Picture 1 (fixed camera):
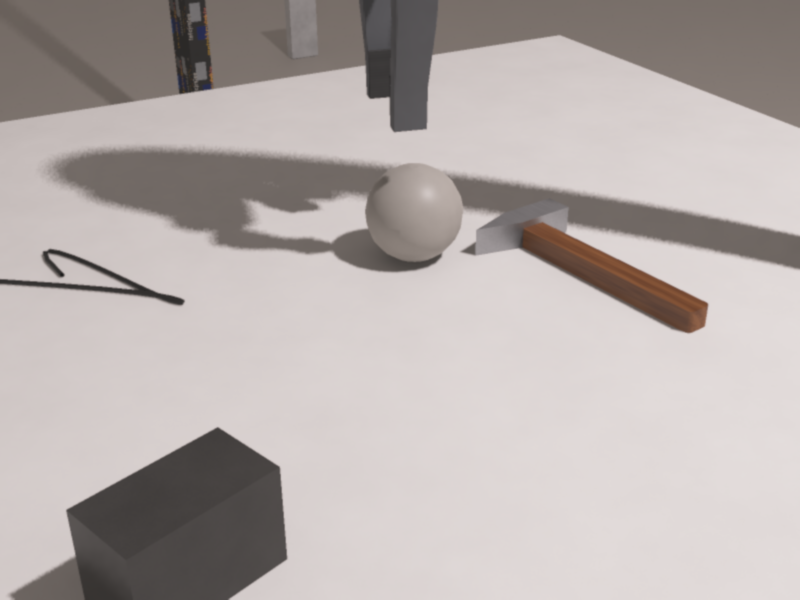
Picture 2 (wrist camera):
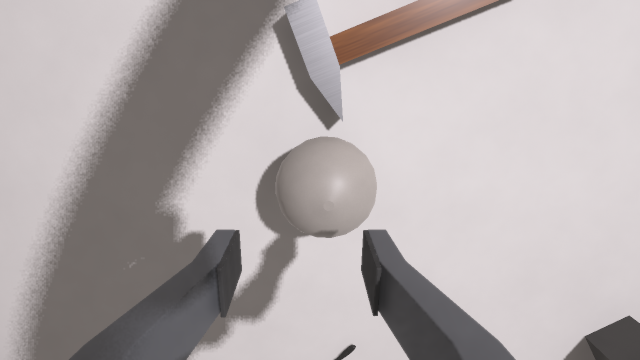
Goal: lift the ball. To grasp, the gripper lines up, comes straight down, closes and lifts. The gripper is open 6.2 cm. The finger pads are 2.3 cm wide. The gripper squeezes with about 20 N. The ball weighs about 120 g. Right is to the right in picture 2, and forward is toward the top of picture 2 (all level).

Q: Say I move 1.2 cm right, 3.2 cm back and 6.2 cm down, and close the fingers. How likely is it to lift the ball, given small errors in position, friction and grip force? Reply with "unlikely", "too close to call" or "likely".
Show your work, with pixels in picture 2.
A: Open fingertips: (278, 246) and (364, 246)
Their height above the table: 4.7 cm
Way in: clear.
The fingers overlap it by 0.8 cm from their tips.
They meet a corner or a slope.
That's too steep for friction to hold.
Answer: unlikely
